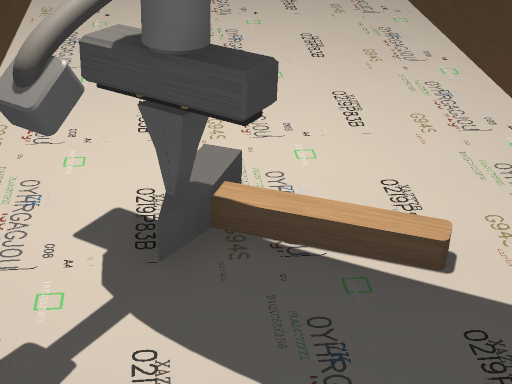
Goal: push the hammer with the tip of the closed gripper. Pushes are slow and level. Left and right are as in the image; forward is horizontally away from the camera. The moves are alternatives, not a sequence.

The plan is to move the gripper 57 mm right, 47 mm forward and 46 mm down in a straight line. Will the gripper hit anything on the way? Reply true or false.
true

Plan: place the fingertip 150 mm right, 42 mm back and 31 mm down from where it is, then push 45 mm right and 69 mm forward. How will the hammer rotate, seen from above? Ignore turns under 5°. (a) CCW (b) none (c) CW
a

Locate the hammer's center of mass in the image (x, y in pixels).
(209, 195)

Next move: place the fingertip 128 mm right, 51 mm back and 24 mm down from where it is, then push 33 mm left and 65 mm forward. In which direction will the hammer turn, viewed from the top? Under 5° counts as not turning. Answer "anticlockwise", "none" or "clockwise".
anticlockwise

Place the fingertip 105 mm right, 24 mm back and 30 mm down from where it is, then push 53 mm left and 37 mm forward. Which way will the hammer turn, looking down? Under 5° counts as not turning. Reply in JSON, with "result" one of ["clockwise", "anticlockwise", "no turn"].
{"result": "anticlockwise"}

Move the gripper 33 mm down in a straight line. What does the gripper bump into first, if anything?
The hammer

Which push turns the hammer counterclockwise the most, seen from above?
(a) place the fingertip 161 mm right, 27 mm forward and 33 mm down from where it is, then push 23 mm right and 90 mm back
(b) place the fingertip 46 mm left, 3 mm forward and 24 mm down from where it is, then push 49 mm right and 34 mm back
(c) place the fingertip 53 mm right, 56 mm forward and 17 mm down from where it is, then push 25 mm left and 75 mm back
(b)

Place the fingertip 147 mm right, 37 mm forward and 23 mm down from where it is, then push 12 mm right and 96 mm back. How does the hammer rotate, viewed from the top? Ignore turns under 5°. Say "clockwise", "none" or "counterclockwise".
clockwise

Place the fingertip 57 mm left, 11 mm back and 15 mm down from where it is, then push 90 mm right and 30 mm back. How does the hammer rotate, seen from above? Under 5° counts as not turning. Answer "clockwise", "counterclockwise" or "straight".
counterclockwise
